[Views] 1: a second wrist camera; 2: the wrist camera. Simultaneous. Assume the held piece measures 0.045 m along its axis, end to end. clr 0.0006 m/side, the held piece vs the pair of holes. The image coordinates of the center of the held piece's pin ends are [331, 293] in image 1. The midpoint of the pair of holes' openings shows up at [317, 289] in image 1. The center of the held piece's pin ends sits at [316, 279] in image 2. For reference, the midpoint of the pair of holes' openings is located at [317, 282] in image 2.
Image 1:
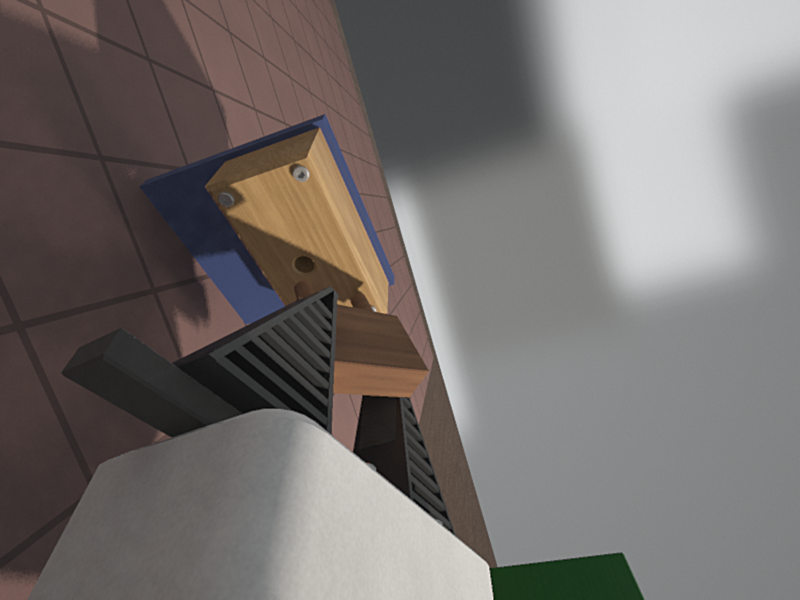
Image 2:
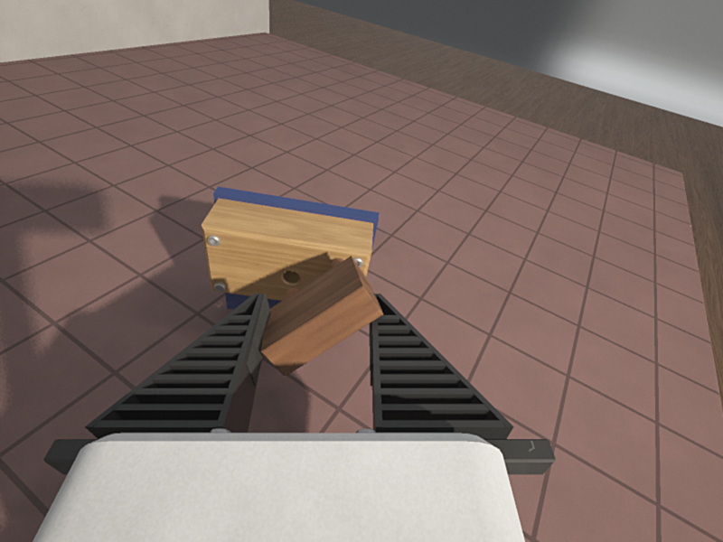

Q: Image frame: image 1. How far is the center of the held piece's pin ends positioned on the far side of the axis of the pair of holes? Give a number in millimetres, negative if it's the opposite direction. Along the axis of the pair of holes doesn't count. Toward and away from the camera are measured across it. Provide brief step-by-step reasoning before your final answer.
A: Image 1: leading end at [331, 293], pair of holes at [317, 289]
Image 2: leading end at [316, 279], pair of holes at [317, 282]
Let g be the gap along the axis, d the offset away from image 1's camera, and s the offset to the right in image 1
s ≈ 5.3 mm
In image 1 it looks 0.2 mm out along the axis: 0.63 g + 0.77 d - 0.02 s = 0.2
In image 2 it looks -0.7 mm across the axis (right is positive): 0.86 d + 0.51 s = -0.7
Solving: g = 5.3 mm, d = -4.0 mm
Final answer: -4.0

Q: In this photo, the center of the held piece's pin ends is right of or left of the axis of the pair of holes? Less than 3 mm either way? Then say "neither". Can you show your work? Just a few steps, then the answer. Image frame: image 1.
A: Leading end at [331, 293], pair of holes at [317, 289]
Gap along the axis ≈ 5.2 mm
Pushed straight in, it lands at [332, 284]
Its miss has a component of 13.7 px right
Scale that way ≈ 2.58 px/mm
Offset = 13.7 / 2.58 = 5.3 mm
Final answer: Right

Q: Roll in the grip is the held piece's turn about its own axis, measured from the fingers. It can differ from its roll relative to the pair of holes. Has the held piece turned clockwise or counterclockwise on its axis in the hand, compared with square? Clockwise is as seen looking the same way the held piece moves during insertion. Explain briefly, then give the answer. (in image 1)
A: Across its leading end, its midline runs from [294, 285] to [364, 300]
Square in the fingers, that would run from [309, 268] to [350, 314]
So it's rolled about 32° counterclockwise
Final answer: Counterclockwise

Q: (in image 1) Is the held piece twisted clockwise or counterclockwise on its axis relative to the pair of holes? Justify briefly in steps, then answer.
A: Across its leading end, its midline runs from [294, 285] to [364, 300]
Matched to the pair of holes, that would run from [314, 265] to [346, 316]
So it's rolled about 40° counterclockwise
Final answer: Counterclockwise

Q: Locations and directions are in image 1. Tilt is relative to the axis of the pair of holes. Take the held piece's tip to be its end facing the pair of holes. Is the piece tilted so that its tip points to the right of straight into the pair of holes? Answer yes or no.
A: no

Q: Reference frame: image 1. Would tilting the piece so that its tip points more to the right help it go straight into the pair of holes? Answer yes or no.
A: yes

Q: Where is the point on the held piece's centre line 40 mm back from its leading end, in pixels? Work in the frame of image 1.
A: [364, 369]

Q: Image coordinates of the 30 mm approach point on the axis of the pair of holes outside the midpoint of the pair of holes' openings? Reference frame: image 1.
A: [305, 343]

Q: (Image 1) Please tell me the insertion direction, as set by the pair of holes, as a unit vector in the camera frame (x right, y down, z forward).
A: [0.00, -0.64, 0.77]

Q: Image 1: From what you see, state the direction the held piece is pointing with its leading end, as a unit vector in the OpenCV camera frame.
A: [-0.38, -0.62, 0.69]

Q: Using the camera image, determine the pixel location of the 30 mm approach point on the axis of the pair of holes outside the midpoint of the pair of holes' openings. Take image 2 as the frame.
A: [306, 332]

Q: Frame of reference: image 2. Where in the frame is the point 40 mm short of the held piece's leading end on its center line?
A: [321, 325]

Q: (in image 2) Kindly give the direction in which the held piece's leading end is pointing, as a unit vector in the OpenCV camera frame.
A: [-0.16, -0.39, 0.91]

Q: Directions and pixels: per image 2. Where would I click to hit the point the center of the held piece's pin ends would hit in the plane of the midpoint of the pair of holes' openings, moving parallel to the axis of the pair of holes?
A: [317, 271]

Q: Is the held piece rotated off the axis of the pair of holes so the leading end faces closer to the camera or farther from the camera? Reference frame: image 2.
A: Farther

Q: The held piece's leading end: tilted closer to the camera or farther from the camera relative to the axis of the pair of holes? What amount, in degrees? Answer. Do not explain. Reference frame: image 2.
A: Farther, 21 deg
